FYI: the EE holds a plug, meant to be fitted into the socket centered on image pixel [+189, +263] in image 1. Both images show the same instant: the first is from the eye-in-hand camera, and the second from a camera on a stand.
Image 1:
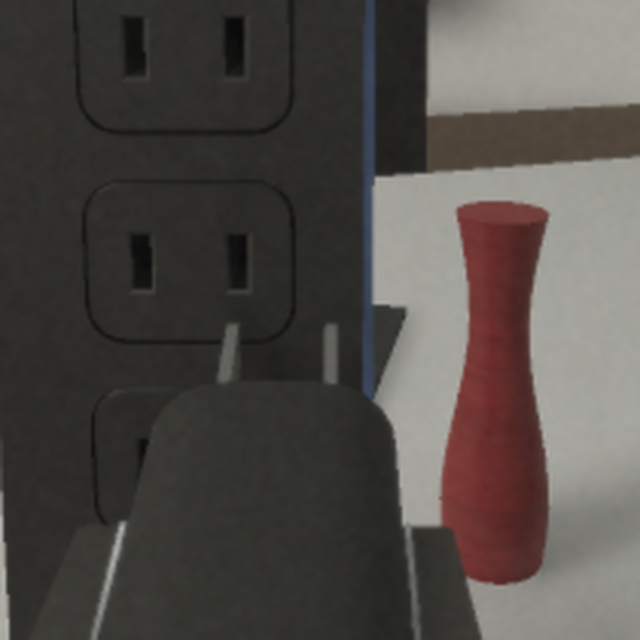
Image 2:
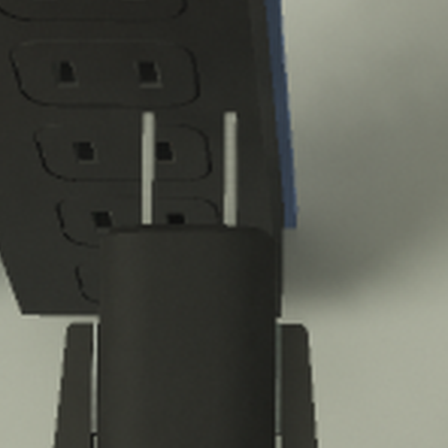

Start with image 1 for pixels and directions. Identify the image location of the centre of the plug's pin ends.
[282, 343]
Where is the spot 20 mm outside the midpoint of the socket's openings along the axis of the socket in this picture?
[162, 318]
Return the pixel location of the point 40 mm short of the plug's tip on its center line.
[261, 603]
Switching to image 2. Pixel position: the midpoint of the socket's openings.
[106, 74]
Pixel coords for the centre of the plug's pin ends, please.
[190, 115]
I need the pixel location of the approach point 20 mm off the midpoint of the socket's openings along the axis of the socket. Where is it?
[100, 195]
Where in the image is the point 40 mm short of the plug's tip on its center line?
[187, 372]
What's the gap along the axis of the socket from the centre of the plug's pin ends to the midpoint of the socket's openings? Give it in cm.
0.18 cm
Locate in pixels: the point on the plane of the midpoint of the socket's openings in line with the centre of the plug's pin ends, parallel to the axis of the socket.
[191, 104]
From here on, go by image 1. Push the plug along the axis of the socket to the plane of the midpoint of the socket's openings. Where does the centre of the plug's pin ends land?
[283, 337]
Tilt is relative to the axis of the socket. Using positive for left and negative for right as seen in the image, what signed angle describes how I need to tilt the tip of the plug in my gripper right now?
-4°
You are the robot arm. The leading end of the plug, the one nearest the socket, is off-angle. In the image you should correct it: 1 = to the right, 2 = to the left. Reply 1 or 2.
1
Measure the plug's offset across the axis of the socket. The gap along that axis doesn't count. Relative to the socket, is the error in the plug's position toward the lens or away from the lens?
Away from the lens
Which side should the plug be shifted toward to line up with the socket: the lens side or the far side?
the lens side
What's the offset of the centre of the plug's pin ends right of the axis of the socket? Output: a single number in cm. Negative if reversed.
1.46
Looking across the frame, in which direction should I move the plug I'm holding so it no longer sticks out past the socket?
To the left.
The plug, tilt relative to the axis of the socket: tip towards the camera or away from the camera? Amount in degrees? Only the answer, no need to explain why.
Towards, 14°
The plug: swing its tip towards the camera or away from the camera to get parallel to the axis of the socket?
Away
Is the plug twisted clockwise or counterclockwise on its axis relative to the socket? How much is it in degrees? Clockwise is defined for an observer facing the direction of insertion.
0°
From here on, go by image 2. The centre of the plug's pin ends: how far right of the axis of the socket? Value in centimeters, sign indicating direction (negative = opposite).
1.32
